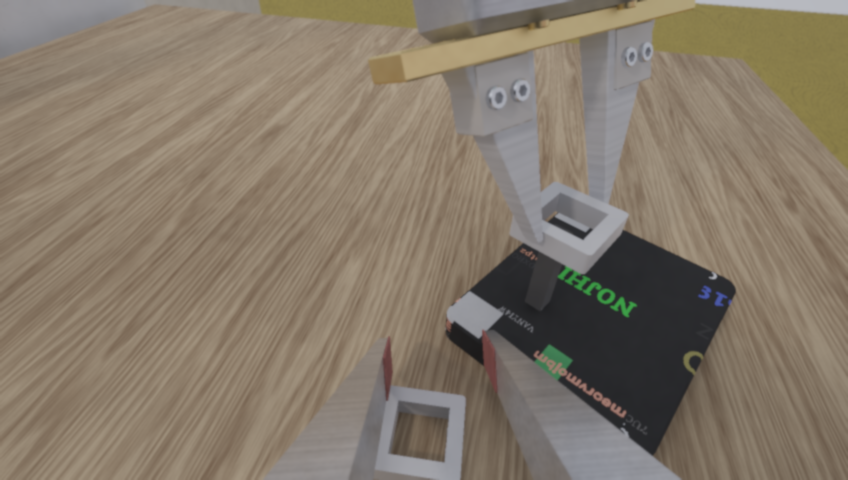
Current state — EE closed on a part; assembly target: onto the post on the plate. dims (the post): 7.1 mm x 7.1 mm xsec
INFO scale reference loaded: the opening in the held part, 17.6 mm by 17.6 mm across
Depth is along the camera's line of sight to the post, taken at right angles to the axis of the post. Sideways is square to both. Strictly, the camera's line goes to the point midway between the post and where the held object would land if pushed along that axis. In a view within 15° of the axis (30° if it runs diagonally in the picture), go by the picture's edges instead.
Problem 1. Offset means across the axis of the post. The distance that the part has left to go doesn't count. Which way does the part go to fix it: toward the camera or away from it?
Away from the camera, 1.3 mm.
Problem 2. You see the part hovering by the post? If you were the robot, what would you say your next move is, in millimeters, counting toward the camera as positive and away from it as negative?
-1.3 mm
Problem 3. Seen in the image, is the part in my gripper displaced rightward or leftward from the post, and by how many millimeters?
Rightward, 2.2 mm
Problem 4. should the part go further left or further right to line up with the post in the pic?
further left
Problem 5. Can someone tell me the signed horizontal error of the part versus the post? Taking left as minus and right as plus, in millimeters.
+2.2 mm
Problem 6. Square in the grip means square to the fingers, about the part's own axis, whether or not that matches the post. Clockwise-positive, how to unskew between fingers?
+12°
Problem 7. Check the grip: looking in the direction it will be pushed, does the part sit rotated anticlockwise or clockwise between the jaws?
It sits rotated anticlockwise between the jaws.
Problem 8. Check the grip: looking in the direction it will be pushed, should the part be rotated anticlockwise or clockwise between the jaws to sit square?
It should be rotated clockwise between the jaws.
